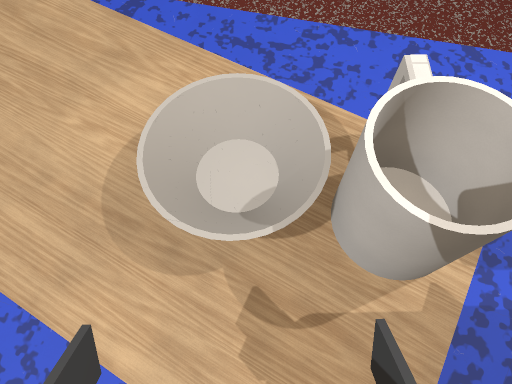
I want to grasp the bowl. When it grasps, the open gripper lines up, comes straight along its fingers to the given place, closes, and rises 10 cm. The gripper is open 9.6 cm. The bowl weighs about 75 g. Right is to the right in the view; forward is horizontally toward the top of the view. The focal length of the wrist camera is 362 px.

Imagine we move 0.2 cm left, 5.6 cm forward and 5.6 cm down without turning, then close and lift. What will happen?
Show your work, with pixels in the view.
Open fingertips: (153, 241) and (327, 237)
Their height above the table: 2.2 cm
Way in: clear.
The fingers overlap it by 1.3 cm from their tips.
They meet a corner or a slope.
That's too steep for friction to hold.
Answer: It slips out as the fingers close.
